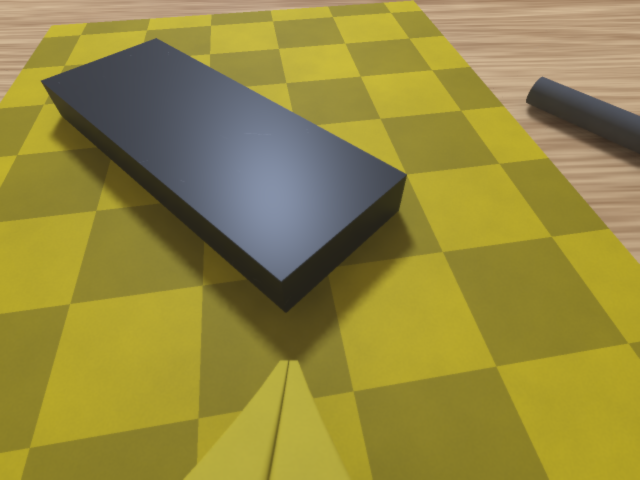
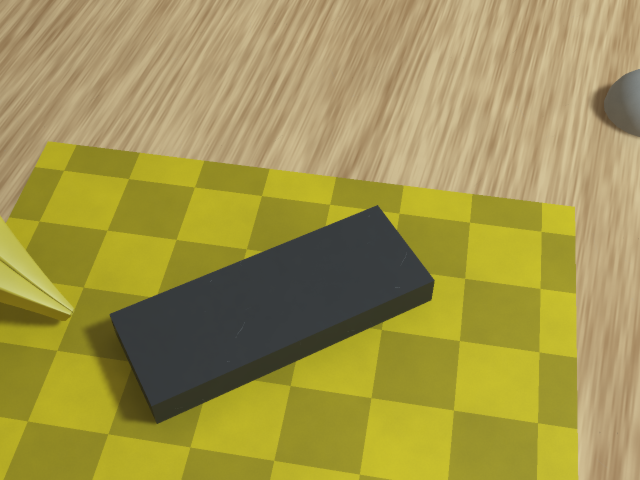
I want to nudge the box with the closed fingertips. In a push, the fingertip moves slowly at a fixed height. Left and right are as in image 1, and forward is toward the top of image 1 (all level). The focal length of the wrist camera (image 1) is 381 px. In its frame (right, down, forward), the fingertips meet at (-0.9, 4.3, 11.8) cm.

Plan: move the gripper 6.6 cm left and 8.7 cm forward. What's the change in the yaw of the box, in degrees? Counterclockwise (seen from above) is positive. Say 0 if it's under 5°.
0

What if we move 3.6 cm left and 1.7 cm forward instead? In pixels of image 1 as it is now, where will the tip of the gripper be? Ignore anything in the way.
(186, 328)
